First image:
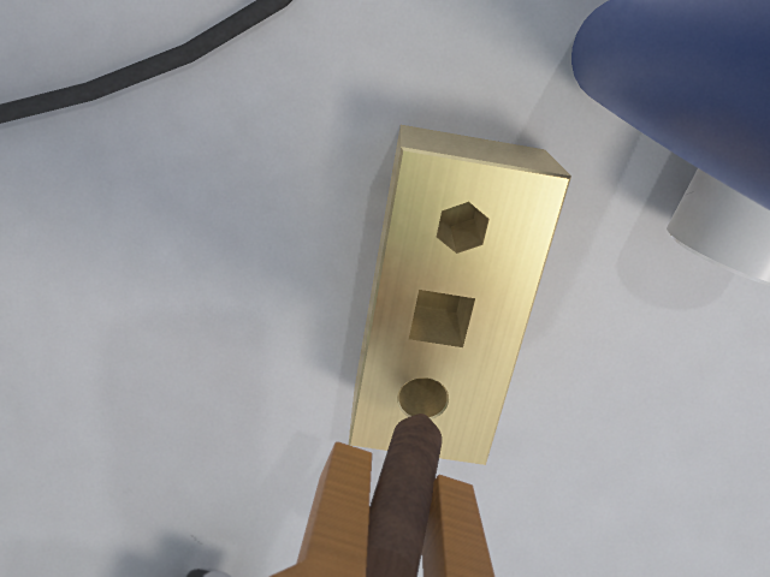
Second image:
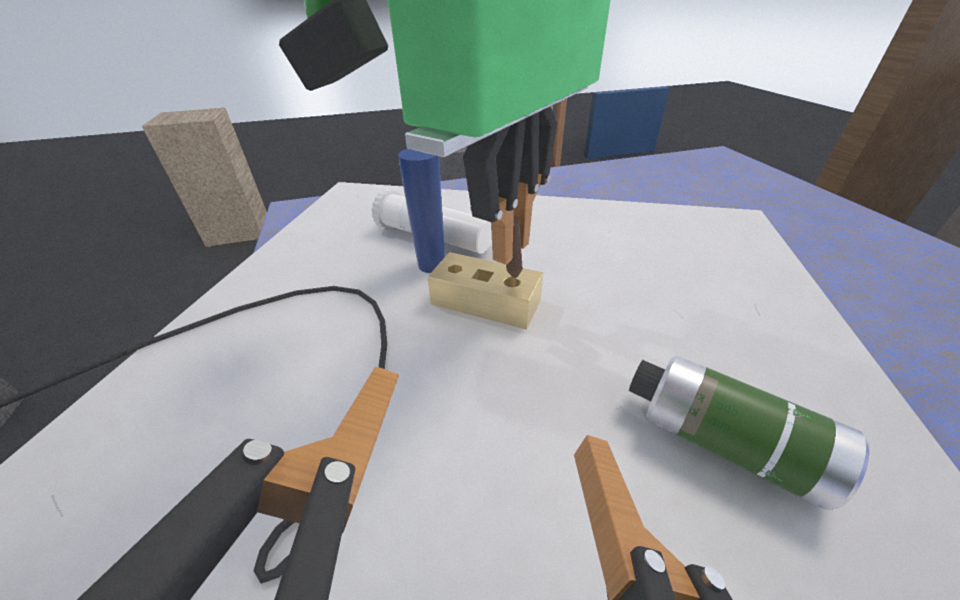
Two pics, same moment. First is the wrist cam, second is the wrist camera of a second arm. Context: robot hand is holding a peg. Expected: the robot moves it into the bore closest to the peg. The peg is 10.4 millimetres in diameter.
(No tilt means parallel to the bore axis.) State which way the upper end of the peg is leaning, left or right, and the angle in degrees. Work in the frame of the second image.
Left, 5 degrees
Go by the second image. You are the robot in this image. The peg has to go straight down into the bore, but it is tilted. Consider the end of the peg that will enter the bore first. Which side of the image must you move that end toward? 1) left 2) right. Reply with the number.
1
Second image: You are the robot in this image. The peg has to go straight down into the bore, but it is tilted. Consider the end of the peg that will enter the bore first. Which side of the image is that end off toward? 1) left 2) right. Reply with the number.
2
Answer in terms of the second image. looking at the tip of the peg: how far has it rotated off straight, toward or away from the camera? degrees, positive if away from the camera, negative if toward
+9°
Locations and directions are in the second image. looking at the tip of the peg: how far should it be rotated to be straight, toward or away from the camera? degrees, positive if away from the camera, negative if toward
-9°
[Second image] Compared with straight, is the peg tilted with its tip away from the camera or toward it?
It's tilted with its tip away from the camera.
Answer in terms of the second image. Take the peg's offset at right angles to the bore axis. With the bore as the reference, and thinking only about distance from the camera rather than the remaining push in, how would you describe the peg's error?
Closer to the camera than the target
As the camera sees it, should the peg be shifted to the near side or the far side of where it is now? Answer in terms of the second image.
the far side
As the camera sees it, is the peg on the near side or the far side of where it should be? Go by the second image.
the near side
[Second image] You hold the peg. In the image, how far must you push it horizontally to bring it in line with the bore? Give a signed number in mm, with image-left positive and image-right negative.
+2 mm
